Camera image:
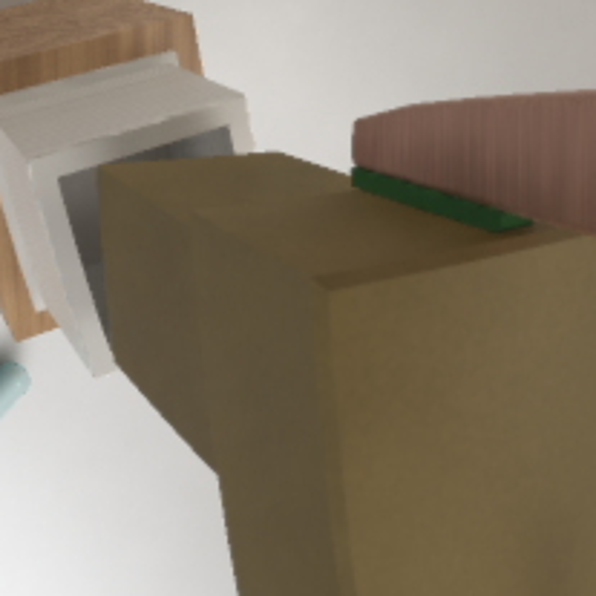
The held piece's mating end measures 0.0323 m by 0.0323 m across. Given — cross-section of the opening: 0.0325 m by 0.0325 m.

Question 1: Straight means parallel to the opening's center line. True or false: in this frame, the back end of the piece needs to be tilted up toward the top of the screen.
False
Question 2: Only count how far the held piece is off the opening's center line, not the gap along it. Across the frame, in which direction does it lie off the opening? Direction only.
right
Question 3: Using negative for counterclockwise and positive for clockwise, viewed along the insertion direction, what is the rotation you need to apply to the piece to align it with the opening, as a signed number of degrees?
-13°
